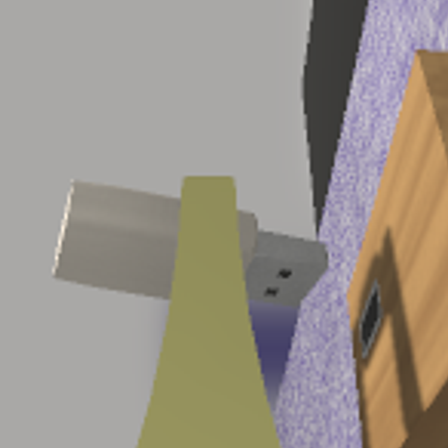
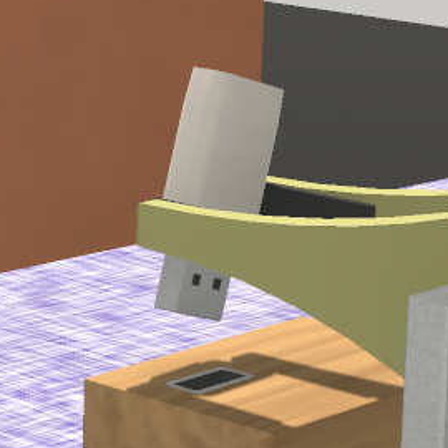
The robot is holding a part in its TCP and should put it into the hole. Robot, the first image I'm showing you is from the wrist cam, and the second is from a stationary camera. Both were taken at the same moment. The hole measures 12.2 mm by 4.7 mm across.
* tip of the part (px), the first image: (312, 276)
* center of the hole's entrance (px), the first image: (370, 320)
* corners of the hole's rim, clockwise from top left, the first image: (376, 285), (380, 313), (364, 352), (361, 326)
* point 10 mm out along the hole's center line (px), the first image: (305, 320)
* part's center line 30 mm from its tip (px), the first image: (117, 241)
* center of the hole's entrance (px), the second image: (209, 380)
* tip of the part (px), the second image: (187, 314)
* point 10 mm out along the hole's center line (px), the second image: (211, 317)
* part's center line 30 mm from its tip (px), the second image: (228, 128)
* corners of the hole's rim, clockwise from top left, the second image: (172, 384), (222, 369), (246, 375), (196, 391)
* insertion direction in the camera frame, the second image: [0.01, 0.98, 0.17]
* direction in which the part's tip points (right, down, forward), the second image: [-0.22, 0.98, -0.02]
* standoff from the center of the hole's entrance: 9 mm
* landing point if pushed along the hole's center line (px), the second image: (185, 368)
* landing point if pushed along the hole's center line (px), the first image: (368, 276)
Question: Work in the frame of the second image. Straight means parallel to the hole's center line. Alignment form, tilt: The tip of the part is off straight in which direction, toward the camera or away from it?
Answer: The tip is off straight by 13.7° toward the camera.
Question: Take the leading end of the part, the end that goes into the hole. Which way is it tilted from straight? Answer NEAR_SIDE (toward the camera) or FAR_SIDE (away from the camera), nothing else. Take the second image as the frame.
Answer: NEAR_SIDE
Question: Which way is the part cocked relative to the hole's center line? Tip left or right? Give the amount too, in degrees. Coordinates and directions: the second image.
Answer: left, 10.4°
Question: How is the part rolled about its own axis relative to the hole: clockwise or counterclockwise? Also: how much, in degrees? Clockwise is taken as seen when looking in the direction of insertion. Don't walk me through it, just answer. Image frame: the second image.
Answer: 0.0°
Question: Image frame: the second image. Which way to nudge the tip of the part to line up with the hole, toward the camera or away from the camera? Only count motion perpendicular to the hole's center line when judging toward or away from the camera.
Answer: toward
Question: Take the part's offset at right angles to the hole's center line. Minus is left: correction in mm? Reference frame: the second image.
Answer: 4 mm
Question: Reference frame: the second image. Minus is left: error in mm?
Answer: -4 mm
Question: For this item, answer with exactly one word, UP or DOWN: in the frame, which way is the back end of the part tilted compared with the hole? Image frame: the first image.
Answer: UP
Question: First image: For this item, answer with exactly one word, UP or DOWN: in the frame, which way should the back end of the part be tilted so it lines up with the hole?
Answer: DOWN
